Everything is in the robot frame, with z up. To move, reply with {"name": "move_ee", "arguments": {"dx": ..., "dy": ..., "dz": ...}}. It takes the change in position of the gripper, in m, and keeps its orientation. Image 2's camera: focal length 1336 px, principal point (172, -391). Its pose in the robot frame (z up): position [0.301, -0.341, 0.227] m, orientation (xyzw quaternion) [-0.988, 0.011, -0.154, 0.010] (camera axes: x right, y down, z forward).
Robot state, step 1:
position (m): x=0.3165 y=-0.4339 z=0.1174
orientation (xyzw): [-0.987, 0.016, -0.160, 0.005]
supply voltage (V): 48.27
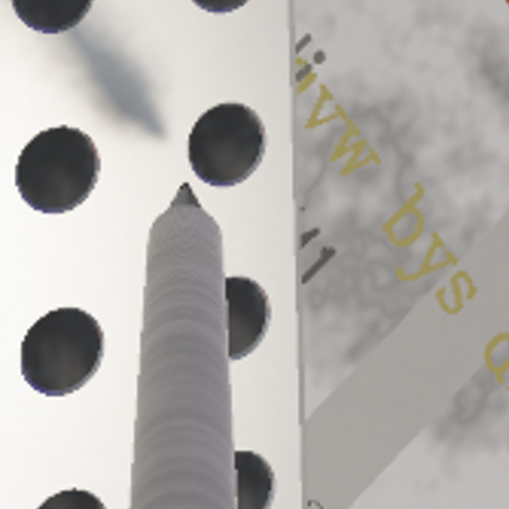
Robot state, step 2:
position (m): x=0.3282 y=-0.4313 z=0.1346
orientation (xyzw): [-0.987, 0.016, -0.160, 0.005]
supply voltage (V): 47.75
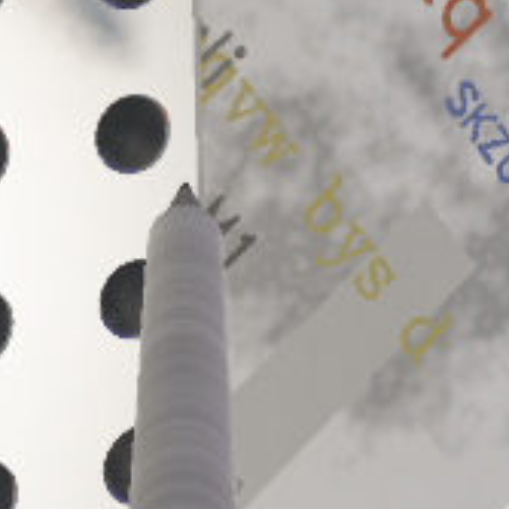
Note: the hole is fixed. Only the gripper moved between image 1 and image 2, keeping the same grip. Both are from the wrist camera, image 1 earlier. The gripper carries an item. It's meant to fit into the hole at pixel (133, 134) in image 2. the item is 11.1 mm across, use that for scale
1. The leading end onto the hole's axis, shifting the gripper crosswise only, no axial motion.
{"name": "move_ee", "arguments": {"dx": -0.0013, "dy": -0.0008, "dz": 0.0000}}

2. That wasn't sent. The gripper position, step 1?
x=0.3165 y=-0.4339 z=0.1174

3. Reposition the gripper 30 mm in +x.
{"name": "move_ee", "arguments": {"dx": 0.0300, "dy": 0.0000, "dz": 0.0000}}
